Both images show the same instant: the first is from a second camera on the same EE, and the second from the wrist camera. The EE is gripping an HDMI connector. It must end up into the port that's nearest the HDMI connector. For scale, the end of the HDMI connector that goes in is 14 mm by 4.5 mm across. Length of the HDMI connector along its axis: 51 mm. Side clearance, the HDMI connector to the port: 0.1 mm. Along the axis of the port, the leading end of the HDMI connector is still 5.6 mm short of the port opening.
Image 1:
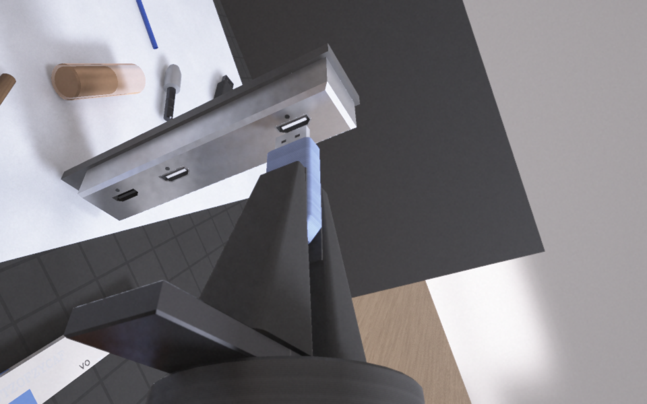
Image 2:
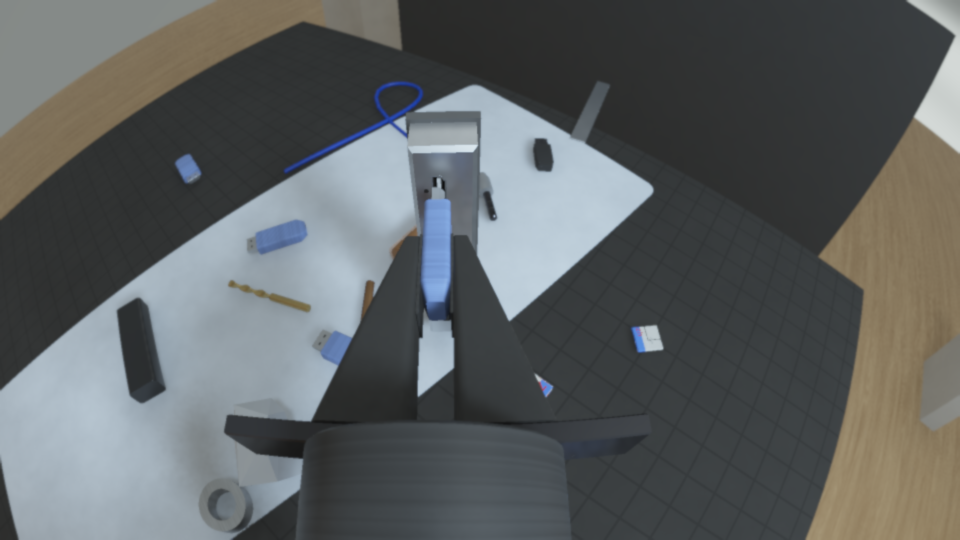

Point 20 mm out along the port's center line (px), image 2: (438, 227)
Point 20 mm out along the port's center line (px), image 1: (292, 161)
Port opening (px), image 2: (439, 190)
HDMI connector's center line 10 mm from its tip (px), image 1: (293, 153)
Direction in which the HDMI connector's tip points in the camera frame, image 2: [-0.03, -0.79, 0.61]
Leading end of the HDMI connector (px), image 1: (293, 134)
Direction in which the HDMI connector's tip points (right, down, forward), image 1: [-0.03, -0.80, 0.60]
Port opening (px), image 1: (294, 124)
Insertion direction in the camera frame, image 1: [-0.02, -0.80, 0.60]
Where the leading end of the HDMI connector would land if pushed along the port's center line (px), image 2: (439, 190)
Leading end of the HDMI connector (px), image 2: (438, 200)
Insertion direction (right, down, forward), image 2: [-0.02, -0.80, 0.60]
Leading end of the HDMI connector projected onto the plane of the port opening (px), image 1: (293, 124)
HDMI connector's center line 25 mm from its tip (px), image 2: (437, 249)
